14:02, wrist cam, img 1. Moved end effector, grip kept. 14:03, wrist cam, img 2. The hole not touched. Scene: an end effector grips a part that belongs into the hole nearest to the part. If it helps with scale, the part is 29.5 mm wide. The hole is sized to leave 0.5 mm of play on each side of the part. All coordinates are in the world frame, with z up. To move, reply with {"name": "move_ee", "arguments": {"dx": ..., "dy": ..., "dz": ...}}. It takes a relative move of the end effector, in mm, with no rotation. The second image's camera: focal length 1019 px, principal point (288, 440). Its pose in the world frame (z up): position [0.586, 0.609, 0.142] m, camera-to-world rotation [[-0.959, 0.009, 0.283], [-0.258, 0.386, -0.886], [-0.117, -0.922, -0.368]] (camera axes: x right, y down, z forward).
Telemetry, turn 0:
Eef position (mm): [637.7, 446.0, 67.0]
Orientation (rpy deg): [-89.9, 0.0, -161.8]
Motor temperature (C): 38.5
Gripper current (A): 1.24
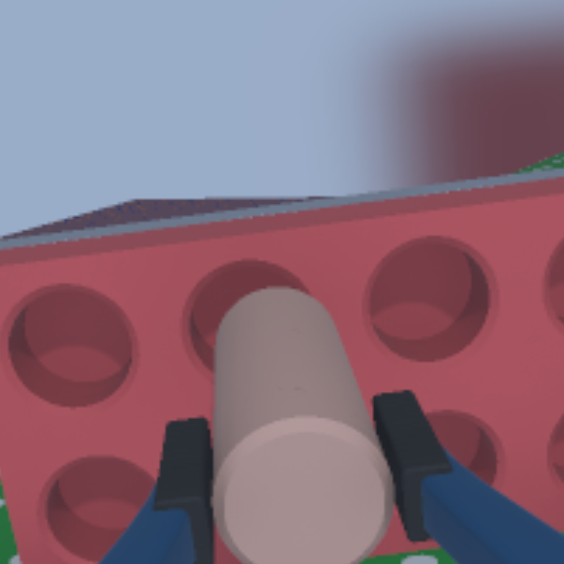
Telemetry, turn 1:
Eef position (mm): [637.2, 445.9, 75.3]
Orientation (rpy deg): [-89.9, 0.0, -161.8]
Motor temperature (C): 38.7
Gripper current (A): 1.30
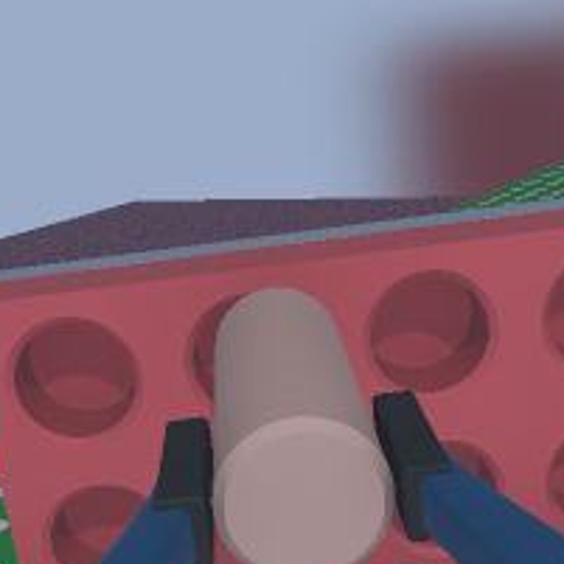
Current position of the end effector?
[637.2, 445.9, 75.3]
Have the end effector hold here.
{"name": "move_ee", "arguments": {"dx": 0.0, "dy": 0.0, "dz": 0.0}}
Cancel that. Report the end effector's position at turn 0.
[637.7, 446.0, 67.0]
